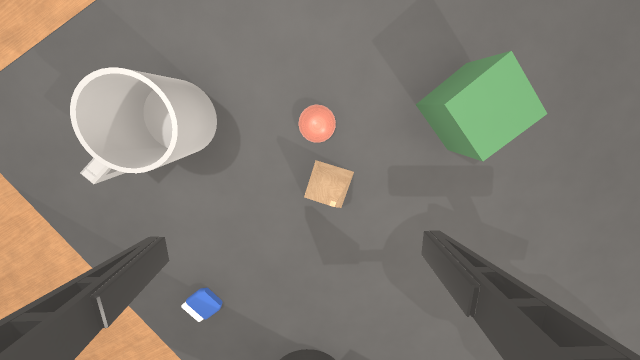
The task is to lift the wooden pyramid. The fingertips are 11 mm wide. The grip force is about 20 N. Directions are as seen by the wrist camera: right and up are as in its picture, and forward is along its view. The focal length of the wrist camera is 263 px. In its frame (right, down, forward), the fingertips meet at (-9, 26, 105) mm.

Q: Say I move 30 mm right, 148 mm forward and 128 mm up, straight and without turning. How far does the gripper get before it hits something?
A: About 183 mm

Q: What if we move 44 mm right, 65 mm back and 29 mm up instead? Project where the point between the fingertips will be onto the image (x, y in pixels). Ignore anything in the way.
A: (553, 158)

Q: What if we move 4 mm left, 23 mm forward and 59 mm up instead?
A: (292, 113)

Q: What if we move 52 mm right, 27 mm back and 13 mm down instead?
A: (466, 311)

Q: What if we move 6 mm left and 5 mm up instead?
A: (281, 233)
